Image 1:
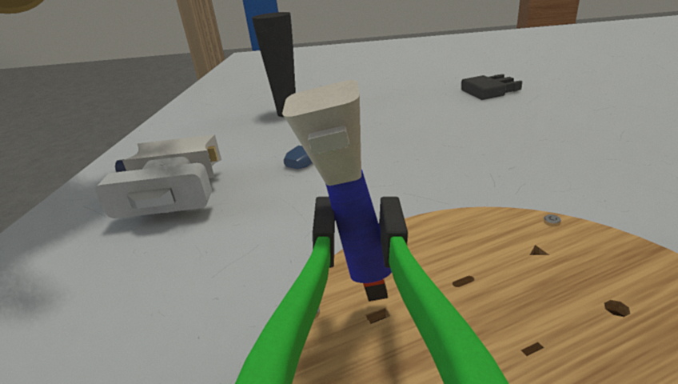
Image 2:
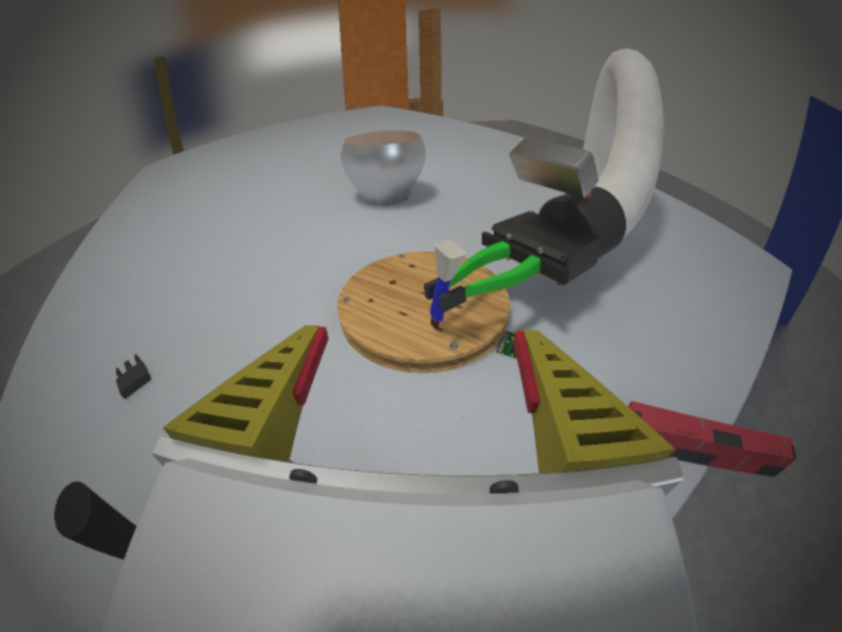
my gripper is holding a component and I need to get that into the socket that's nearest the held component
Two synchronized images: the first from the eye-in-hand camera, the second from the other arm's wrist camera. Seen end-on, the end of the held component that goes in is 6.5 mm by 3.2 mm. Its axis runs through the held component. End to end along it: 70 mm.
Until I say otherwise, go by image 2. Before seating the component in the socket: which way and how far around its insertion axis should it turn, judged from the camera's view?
counterclockwise 22.4°
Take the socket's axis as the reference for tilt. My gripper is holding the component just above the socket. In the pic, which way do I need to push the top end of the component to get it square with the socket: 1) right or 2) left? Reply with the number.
2
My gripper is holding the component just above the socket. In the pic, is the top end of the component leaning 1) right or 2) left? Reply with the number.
1
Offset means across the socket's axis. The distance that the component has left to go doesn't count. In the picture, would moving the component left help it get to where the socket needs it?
No
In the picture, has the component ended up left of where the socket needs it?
Yes
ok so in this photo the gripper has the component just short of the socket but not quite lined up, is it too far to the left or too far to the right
too far to the left
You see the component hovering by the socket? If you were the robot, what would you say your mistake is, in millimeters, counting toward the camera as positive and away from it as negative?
+2 mm
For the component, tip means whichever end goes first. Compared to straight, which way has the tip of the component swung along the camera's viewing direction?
Away from the camera
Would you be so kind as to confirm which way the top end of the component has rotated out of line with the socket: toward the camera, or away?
Toward
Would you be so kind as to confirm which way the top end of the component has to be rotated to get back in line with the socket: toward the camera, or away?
Away
